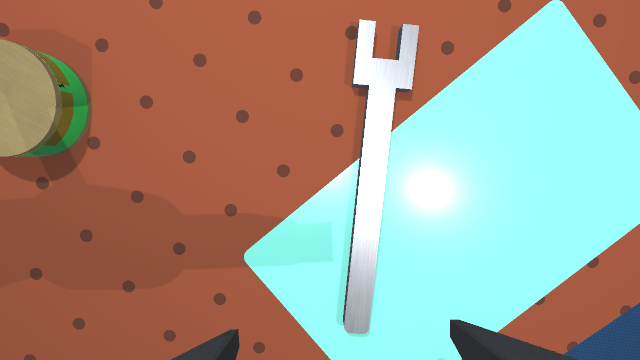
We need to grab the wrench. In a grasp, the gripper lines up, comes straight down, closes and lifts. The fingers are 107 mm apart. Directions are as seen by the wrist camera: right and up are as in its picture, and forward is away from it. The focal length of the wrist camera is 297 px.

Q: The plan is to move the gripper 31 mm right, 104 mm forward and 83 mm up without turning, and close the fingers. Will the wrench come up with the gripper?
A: Yes

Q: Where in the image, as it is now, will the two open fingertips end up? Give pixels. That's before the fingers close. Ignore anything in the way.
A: (308, 175) and (432, 170)

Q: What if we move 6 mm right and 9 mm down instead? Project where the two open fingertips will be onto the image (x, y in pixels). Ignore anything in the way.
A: (250, 355) and (461, 345)

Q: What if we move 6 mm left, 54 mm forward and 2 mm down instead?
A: (252, 299) and (407, 292)

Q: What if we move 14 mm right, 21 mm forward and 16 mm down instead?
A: (273, 346) and (459, 338)

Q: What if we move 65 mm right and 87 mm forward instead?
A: (350, 279) and (484, 273)

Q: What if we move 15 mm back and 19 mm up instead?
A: (229, 314) and (464, 303)

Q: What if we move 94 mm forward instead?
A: (270, 276) and (399, 271)

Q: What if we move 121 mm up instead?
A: (238, 98) and (450, 89)
